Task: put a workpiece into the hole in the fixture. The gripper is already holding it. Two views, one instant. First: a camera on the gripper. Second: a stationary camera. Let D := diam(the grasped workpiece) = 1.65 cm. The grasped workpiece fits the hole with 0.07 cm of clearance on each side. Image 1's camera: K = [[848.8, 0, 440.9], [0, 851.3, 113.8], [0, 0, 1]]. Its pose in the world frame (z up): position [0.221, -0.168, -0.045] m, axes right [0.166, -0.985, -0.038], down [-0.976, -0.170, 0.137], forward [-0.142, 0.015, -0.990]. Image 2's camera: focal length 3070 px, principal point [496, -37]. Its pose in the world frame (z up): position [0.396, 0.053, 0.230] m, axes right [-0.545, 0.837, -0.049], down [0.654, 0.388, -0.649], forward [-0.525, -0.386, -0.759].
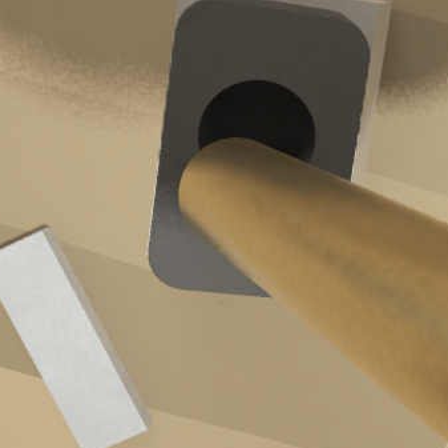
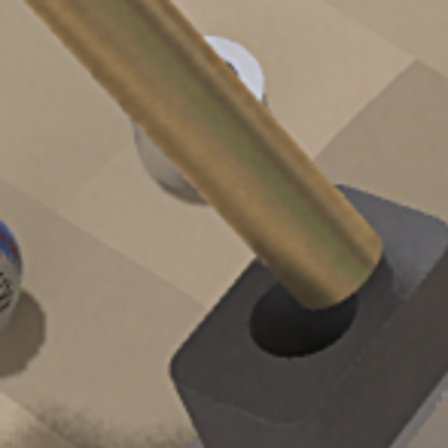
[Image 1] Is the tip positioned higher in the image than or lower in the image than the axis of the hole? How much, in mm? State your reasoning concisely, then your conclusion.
Tip at [233, 191], hole at [257, 137]
Gap along the axis ≈ 3.2 mm
Pushed straight in, it lands at [234, 185]
Its miss has a component of 47.6 px down in the image
Scale that way ≈ 6.29 px/mm
Offset = 47.6 / 6.29 = 7.6 mm
Answer: Lower, 7.6 mm

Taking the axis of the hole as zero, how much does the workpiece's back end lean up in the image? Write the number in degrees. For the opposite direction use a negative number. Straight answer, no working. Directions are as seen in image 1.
2

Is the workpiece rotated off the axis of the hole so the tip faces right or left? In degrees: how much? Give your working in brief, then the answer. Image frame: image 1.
Tip at [233, 191]
50 mm back along its center line: [390, 286]
If it were straight, that would be at [201, 327]
The difference has a component of 189.4 px right
At about 10.25 px/mm, that's 189.4 / 10.25 = 18.5 mm
Its back end leans asin(18.5 / 50) = 22° that way, so its tip points left
Answer: Left, 22°

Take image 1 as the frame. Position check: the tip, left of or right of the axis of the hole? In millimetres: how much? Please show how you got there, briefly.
Tip at [233, 191], hole at [257, 137]
Gap along the axis ≈ 3.2 mm
Pushed straight in, it lands at [234, 185]
Its miss has a component of 25.0 px left
Scale that way ≈ 6.59 px/mm
Offset = 25.0 / 6.59 = 3.8 mm
Answer: Left, 3.8 mm
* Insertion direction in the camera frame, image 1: [-0.18, -0.17, 0.97]
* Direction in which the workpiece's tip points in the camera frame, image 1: [-0.53, -0.12, 0.84]
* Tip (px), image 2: [339, 269]
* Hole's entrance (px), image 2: [303, 314]
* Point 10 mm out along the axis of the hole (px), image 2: [285, 273]
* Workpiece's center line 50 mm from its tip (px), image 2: [148, 57]
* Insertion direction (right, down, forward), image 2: [0.23, 0.72, 0.66]
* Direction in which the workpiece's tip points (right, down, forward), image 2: [0.55, 0.69, 0.46]
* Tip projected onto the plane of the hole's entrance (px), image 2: [344, 282]
